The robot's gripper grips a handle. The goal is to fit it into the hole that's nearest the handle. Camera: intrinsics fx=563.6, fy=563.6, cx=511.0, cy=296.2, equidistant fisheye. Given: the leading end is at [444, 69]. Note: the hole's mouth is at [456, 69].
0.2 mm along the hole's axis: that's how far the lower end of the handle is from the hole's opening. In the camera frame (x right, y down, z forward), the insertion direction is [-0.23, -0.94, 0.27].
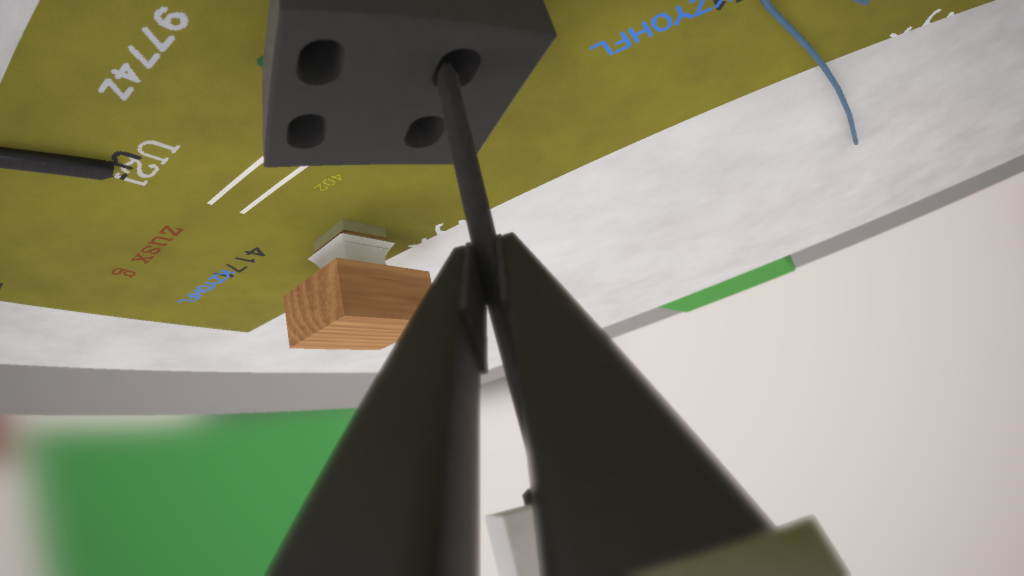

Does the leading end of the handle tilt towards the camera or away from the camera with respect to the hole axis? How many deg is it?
0°

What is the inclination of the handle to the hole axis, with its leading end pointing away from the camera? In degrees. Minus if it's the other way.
0

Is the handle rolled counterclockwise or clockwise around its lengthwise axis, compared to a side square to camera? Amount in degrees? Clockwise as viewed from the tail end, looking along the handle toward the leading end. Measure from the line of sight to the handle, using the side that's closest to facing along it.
Clockwise, 27°

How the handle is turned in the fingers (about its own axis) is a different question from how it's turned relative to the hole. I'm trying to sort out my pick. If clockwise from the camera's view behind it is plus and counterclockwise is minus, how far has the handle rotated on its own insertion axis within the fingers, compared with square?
32°

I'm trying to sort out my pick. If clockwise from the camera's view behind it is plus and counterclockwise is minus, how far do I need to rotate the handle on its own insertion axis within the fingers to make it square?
-32°

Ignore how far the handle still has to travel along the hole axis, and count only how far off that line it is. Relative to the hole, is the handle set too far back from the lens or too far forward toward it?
Too far forward toward the lens, 1 mm.
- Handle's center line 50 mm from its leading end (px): [487, 256]
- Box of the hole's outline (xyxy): [432, 48, 481, 89]
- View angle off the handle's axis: 50°
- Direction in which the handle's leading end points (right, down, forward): [-0.23, -0.93, 0.27]
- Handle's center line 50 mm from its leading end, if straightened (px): [488, 257]
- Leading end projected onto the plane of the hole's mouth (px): [444, 69]
